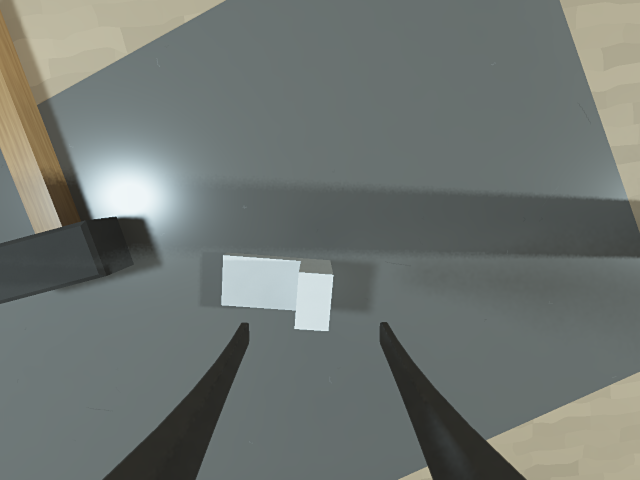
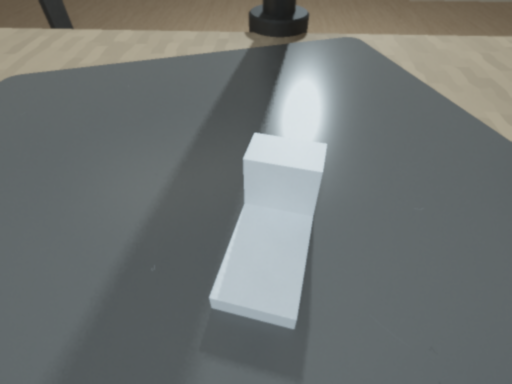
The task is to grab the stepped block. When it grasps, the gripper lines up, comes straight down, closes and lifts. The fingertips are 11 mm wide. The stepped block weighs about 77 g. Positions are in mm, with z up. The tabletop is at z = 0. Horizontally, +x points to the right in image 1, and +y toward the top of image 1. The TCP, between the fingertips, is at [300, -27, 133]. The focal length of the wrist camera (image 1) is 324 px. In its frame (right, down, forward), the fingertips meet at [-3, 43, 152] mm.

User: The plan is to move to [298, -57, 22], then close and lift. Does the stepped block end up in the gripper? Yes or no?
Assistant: Yes
